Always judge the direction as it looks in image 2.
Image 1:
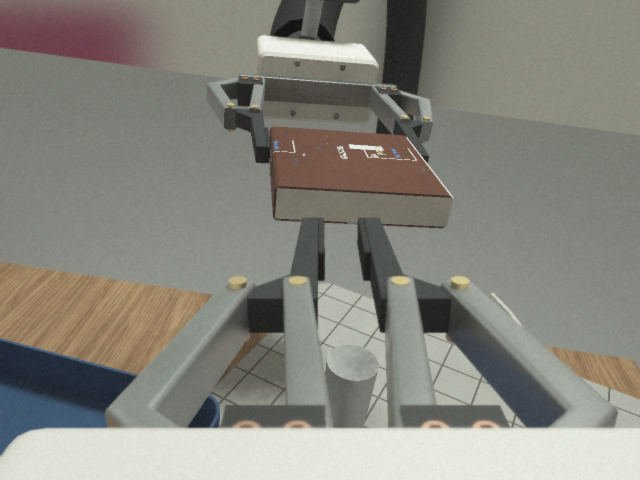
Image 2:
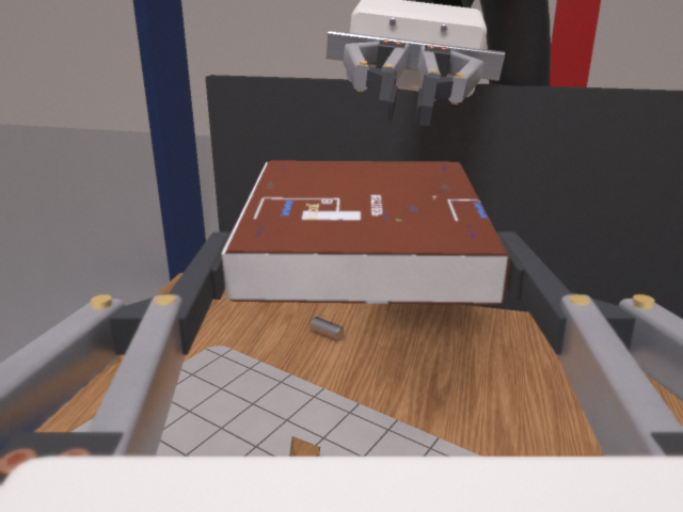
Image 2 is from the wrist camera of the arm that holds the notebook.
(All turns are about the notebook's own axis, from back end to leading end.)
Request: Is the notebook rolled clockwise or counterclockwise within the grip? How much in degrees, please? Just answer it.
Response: 0.0°
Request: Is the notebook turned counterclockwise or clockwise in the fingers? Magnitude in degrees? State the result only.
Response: 0.0°
